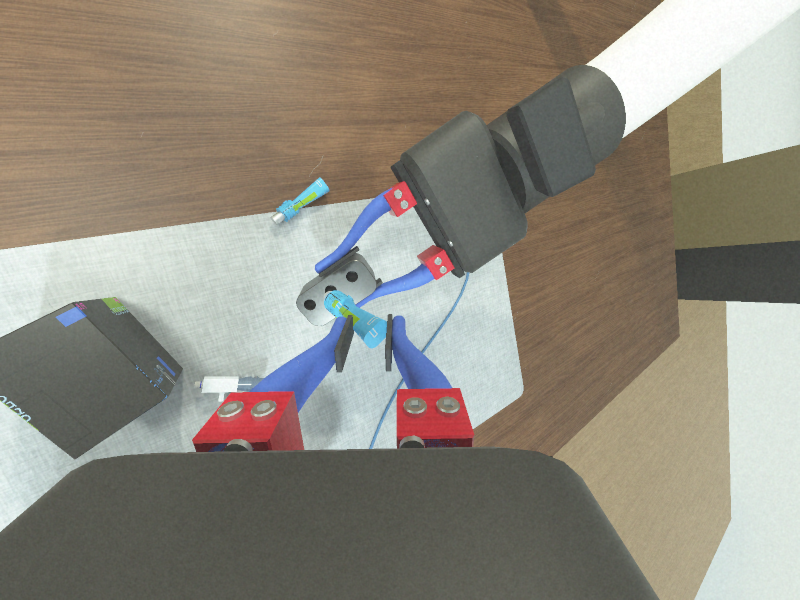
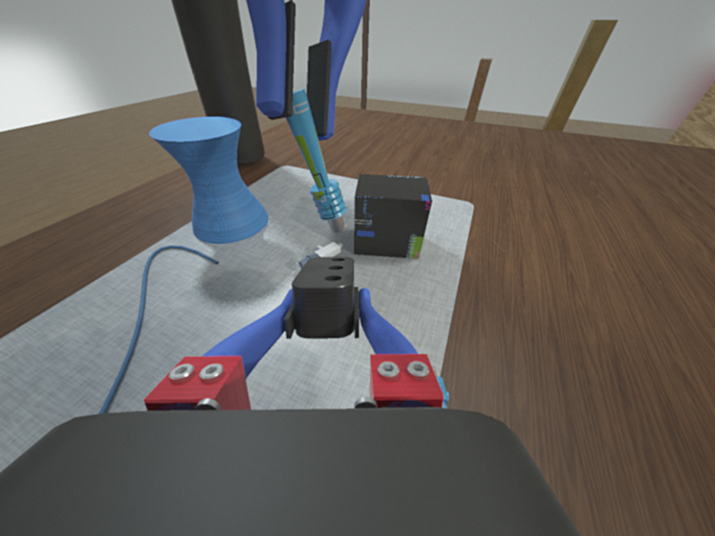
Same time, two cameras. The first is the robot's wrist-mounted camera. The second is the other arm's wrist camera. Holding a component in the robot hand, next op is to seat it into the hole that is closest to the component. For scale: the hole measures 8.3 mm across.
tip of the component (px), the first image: [329, 297]
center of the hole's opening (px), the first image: [330, 290]
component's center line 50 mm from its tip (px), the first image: [368, 327]
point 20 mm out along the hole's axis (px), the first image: [328, 301]
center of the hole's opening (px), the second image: [336, 267]
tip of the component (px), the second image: [338, 228]
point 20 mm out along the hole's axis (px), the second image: [334, 230]
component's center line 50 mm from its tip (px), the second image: [300, 119]
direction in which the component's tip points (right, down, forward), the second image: [0.26, 0.76, 0.60]
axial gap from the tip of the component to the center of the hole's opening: 21.3 mm
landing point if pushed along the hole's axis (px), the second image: [339, 268]
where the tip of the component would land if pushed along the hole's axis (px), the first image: [331, 286]

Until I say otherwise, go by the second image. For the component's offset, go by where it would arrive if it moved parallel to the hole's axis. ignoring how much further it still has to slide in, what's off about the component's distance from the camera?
it's too close

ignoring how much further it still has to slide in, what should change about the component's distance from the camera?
make it farther

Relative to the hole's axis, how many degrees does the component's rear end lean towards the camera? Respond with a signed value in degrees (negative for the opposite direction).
21

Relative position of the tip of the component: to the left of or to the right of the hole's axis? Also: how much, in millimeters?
right, 2.1 mm

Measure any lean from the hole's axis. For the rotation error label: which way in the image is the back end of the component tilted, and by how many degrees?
Left, 16°
